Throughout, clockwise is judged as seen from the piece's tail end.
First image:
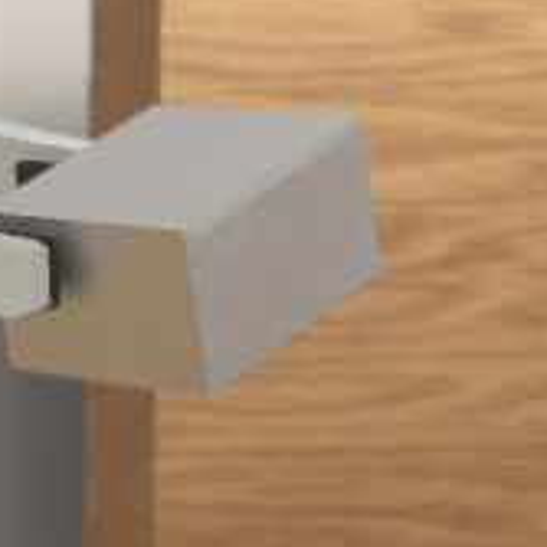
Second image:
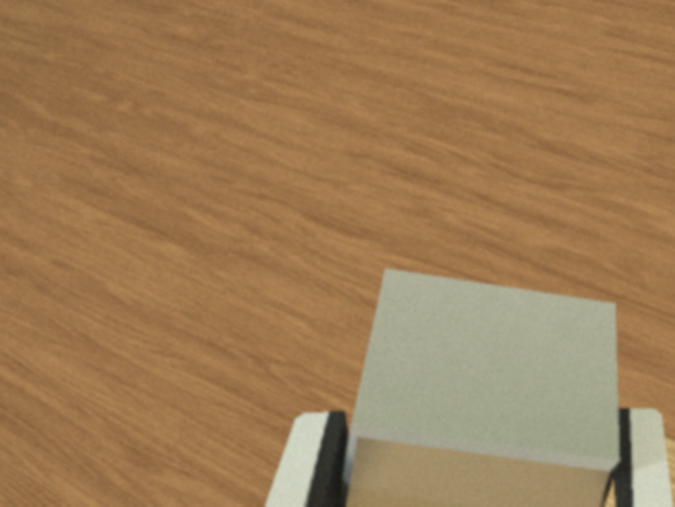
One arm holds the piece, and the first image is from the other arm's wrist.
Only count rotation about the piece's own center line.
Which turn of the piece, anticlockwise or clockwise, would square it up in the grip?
anticlockwise
